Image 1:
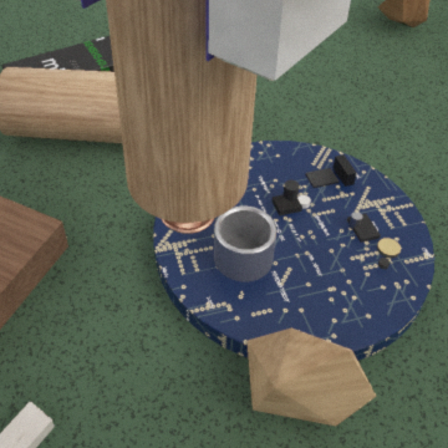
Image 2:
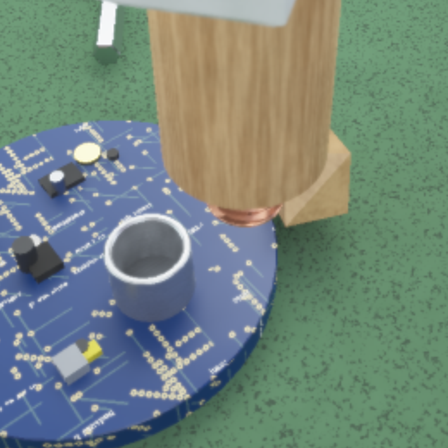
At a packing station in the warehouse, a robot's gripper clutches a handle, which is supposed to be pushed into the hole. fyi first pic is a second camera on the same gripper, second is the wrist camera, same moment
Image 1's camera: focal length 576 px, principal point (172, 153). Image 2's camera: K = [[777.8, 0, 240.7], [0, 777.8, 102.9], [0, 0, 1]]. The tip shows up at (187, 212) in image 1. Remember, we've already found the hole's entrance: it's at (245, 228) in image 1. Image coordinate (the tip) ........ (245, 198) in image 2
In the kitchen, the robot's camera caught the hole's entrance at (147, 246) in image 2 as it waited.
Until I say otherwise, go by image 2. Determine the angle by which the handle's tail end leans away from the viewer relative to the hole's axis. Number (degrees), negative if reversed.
1

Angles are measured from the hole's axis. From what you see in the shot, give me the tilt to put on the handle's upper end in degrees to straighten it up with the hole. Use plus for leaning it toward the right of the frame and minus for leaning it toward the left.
-2°

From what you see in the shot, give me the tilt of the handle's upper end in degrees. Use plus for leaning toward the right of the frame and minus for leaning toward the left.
2°

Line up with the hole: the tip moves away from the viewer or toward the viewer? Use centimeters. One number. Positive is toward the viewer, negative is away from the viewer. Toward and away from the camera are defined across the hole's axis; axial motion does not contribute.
-1.30

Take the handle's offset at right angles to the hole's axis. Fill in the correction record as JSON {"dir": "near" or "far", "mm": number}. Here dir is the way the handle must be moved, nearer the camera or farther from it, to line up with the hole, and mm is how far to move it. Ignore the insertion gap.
{"dir": "far", "mm": 13.0}
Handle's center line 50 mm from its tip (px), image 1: (185, 60)
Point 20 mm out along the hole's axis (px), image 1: (248, 185)
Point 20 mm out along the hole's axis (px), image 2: (136, 189)
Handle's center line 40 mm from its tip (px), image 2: (244, 36)
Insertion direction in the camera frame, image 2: [0.03, 0.74, 0.67]
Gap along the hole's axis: 2.75 cm
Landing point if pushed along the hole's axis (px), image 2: (248, 280)
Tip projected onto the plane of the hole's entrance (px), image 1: (189, 272)
